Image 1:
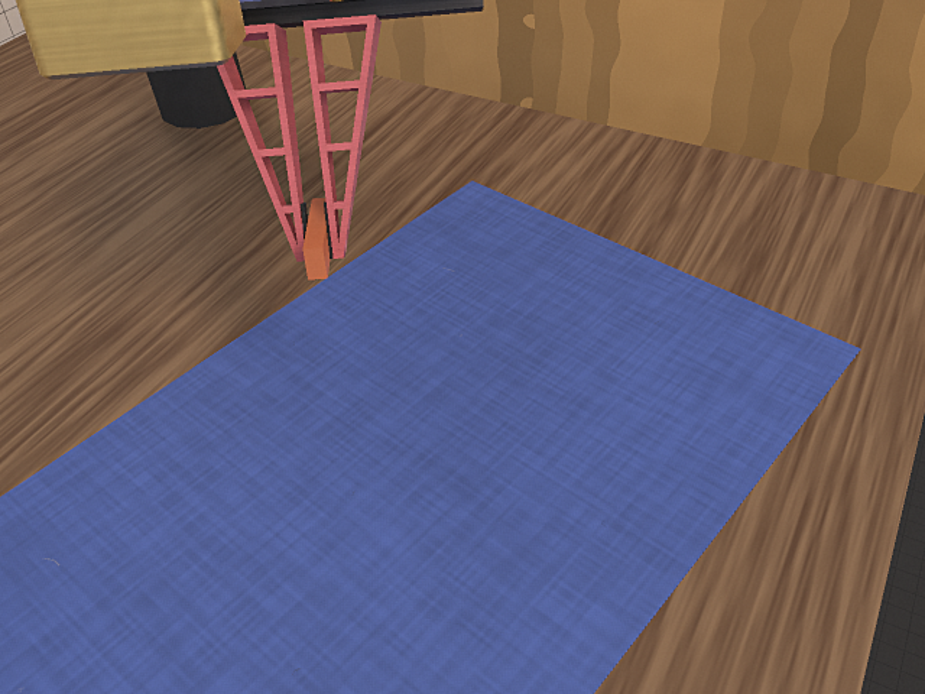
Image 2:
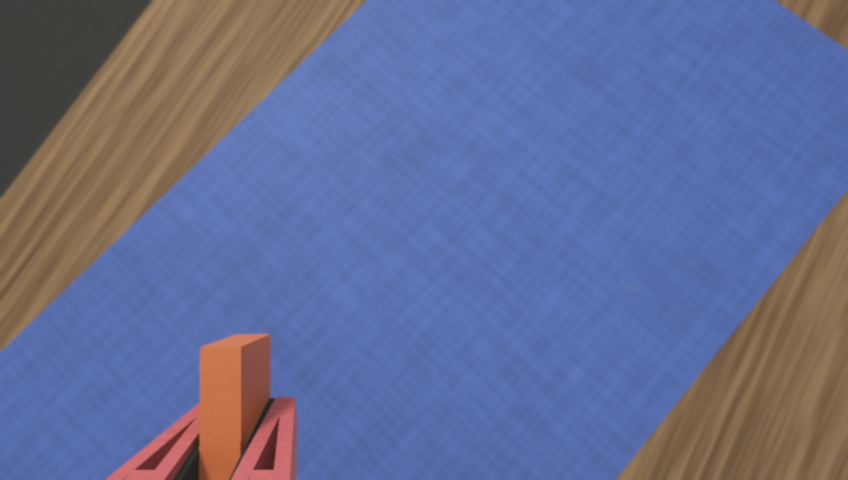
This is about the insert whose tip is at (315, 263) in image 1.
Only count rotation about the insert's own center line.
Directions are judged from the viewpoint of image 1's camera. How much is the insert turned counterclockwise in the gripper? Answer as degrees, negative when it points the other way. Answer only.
-2
